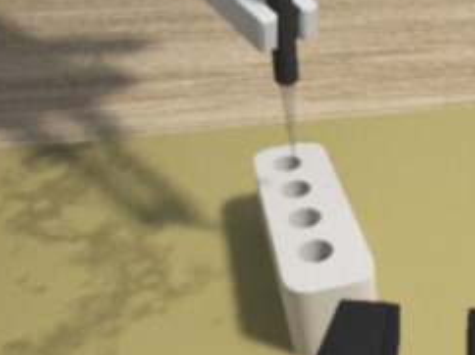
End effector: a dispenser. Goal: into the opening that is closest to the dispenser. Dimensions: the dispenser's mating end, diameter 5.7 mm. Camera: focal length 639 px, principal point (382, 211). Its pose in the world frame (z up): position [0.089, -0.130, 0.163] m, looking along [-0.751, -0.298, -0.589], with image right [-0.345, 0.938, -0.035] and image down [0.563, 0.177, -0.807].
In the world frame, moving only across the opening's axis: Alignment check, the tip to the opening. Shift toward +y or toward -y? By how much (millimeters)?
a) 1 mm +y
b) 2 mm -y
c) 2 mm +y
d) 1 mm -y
b

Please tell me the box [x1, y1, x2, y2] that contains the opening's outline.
[278, 180, 311, 198]

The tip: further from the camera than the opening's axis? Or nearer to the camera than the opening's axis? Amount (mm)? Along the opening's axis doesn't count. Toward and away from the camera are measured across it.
nearer, 2 mm

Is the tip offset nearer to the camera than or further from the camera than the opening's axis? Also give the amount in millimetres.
nearer, 2 mm

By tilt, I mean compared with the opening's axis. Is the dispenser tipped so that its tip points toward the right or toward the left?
Its tip points toward the left.

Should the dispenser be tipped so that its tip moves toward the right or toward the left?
Its tip should move toward the right.

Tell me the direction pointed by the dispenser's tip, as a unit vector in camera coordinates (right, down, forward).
[-0.02, 0.77, 0.64]

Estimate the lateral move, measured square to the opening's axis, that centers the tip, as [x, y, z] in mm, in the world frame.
[-1.0, -1.9, 0.0]

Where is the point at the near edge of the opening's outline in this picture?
(296, 198)

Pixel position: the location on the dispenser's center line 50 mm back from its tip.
(281, 20)

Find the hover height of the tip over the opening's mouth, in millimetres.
16 mm

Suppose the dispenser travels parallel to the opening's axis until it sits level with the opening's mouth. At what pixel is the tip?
(298, 191)

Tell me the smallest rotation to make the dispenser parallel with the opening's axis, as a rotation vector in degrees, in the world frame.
[4, -2, 0]

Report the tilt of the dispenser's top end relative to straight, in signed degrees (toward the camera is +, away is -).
+4°

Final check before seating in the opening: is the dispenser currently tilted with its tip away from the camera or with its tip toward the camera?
It is tilted with its tip 4° away from the camera.

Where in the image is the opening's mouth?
(295, 189)

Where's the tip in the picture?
(293, 155)
